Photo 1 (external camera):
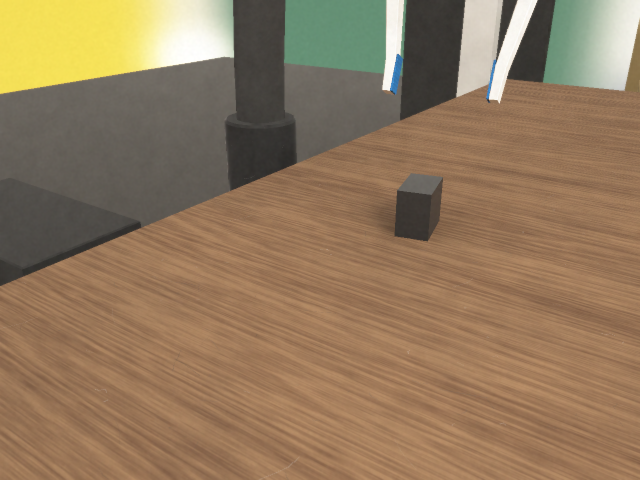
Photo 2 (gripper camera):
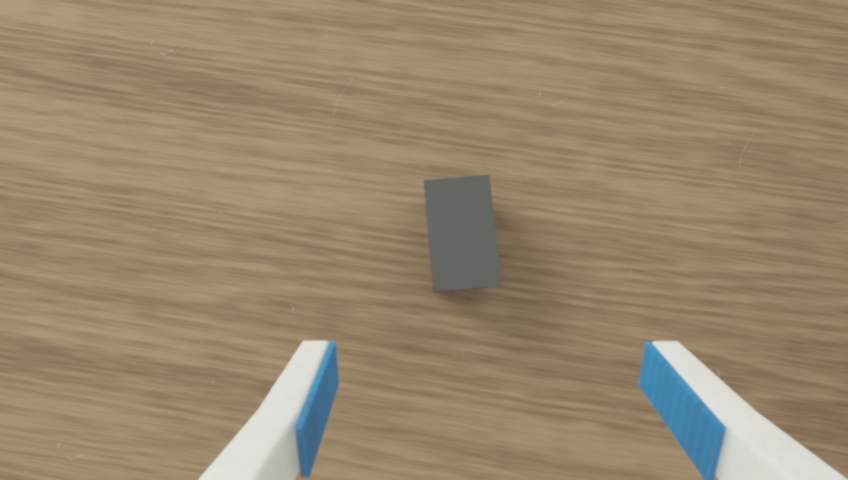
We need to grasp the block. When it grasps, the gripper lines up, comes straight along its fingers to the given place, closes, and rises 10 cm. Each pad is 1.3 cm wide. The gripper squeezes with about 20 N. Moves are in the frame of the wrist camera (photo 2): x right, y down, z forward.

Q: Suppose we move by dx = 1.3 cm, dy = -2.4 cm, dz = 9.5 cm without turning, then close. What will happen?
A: It's held firmly, and lifts cleanly.

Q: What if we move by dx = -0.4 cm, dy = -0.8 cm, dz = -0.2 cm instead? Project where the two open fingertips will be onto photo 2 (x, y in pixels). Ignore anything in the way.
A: [319, 332] and [626, 332]

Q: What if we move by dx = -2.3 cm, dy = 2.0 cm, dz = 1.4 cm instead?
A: [266, 421] and [535, 422]

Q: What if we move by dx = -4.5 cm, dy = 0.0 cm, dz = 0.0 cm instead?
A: [160, 362] and [461, 363]

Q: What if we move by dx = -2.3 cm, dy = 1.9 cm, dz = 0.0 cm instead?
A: [248, 438] and [550, 439]
